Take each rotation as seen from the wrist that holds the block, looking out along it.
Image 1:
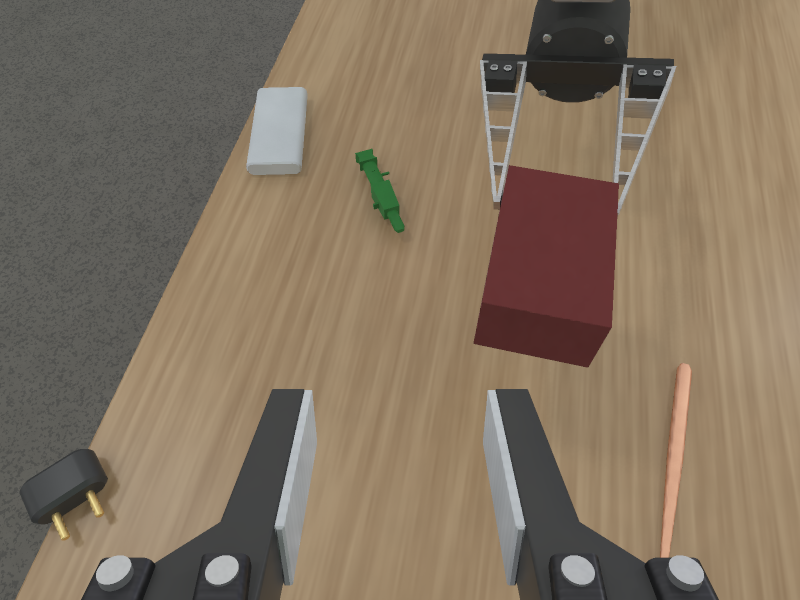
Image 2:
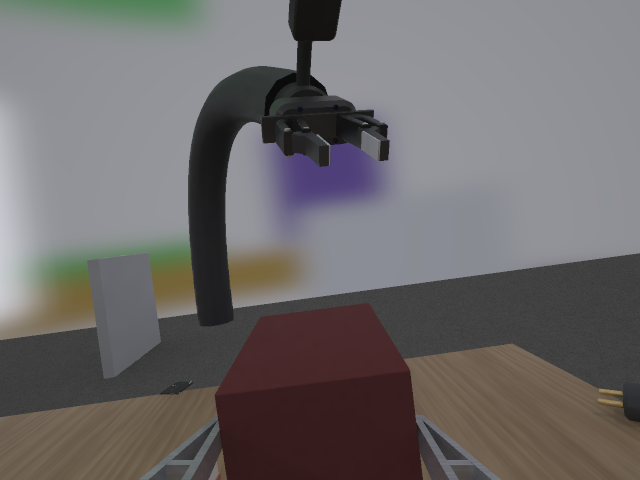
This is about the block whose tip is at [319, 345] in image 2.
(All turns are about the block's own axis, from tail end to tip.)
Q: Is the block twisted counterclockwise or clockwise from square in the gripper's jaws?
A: Counterclockwise
